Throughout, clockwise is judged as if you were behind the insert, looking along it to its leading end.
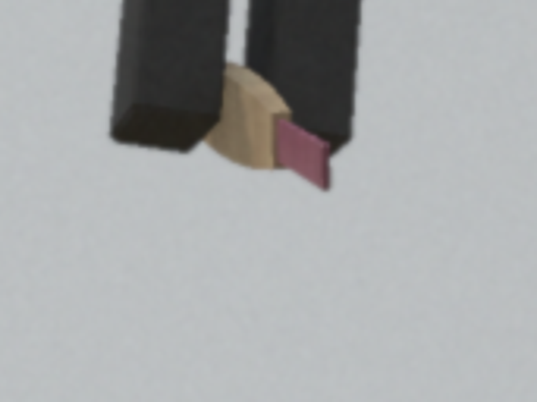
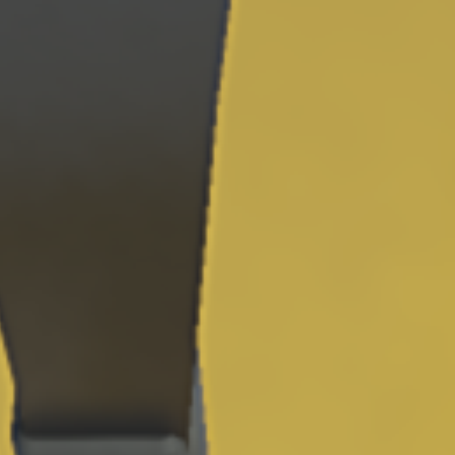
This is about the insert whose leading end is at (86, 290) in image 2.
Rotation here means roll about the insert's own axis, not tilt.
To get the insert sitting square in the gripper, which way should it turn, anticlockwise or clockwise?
anticlockwise
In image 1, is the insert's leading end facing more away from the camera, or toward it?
toward
